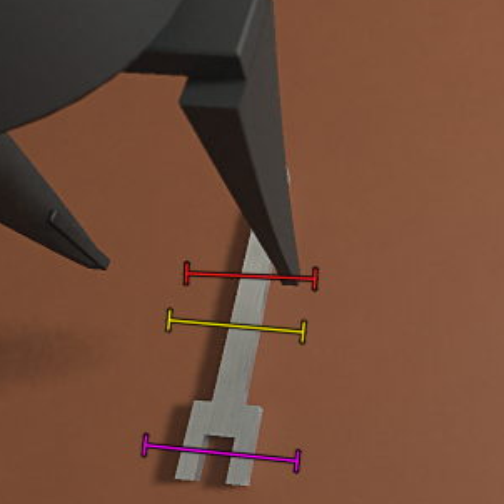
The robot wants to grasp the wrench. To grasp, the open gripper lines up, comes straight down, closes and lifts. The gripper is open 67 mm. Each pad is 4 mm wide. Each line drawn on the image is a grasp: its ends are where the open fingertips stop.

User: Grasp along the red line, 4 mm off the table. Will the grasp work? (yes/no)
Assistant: yes
